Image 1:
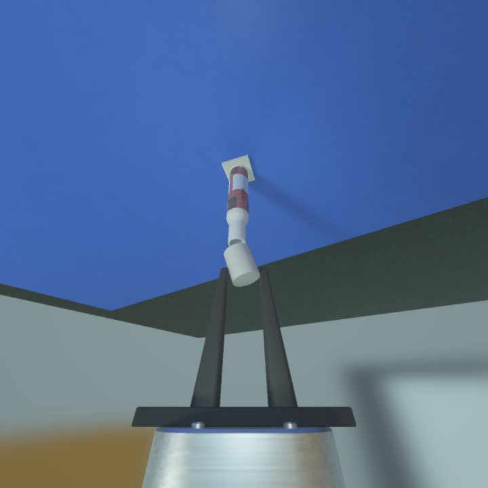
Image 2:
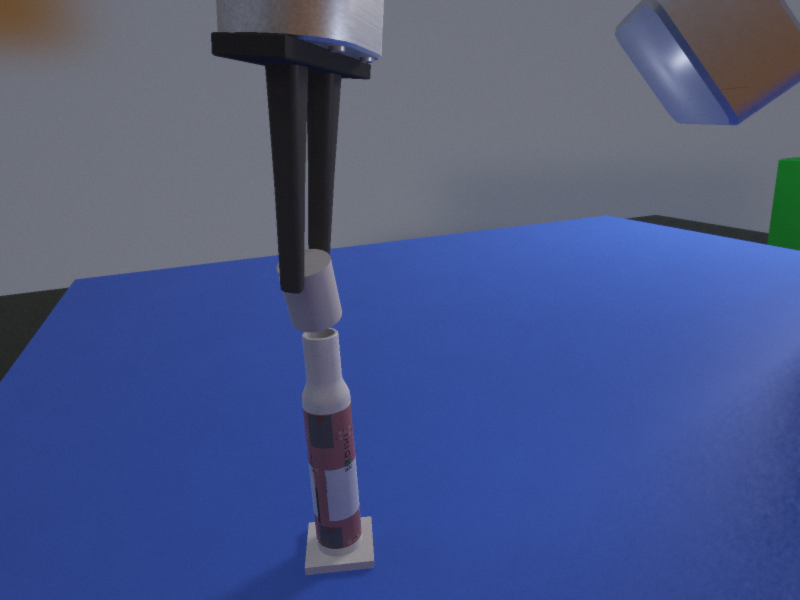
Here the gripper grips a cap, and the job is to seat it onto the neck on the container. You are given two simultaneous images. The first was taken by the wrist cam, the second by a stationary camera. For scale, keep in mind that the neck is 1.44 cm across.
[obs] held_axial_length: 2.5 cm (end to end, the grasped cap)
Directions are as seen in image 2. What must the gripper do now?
Swing the cap's tail end 7° to the right and 17° further from the camera, pivoting on its leading end. Move the cap 0.6 mm to the right and 0.5 mm nearer to the camera. Then slide it straight on.
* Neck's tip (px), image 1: [236, 243]
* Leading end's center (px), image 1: [236, 251]
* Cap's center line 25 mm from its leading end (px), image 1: [246, 279]
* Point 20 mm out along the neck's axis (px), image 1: [236, 265]
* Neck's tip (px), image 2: [320, 333]
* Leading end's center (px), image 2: [316, 317]
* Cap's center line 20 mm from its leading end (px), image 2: [306, 274]
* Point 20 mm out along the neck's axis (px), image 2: [315, 285]
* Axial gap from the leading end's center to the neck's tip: 6.7 mm
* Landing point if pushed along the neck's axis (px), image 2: [318, 333]
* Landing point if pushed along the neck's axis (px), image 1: [236, 244]
